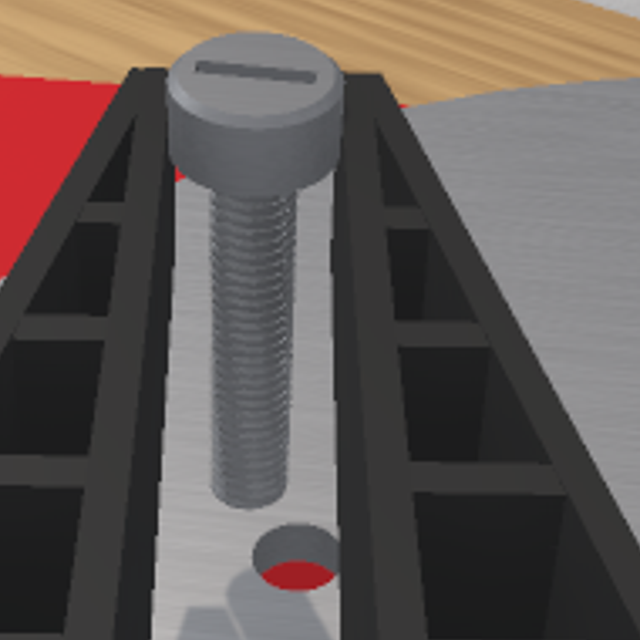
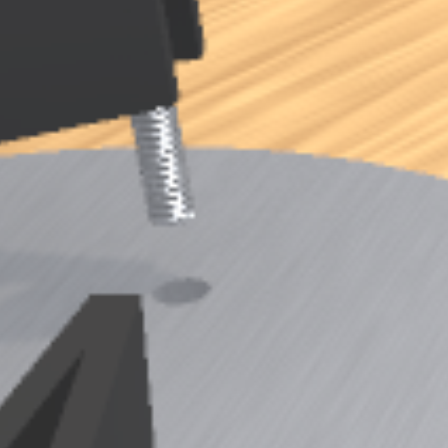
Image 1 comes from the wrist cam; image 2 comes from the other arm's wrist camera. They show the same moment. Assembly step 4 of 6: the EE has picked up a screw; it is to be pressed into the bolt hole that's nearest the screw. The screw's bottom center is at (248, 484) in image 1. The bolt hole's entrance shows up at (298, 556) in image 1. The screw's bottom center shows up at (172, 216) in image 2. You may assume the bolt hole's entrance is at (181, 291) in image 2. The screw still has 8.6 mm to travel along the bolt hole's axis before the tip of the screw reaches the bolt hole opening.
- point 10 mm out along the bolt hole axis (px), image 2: (168, 218)
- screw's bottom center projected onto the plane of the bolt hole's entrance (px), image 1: (250, 563)
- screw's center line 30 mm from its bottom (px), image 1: (254, 155)
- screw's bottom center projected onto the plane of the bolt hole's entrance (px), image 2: (183, 278)
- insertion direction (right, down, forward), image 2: [0.08, 0.85, 0.52]
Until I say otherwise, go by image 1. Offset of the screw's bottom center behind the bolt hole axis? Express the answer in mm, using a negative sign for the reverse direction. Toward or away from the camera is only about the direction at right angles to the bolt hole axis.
-1
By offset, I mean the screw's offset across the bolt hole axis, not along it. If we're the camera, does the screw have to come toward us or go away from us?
away from us
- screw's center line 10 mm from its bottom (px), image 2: (158, 141)
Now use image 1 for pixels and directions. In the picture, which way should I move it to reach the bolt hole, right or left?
right
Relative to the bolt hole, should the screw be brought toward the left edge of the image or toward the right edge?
It should be brought toward the right edge.
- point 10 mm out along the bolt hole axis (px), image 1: (297, 463)
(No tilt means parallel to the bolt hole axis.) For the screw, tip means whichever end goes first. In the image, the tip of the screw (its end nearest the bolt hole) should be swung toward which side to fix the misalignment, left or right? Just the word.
right
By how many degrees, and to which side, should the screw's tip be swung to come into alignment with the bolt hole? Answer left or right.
2 degrees, right
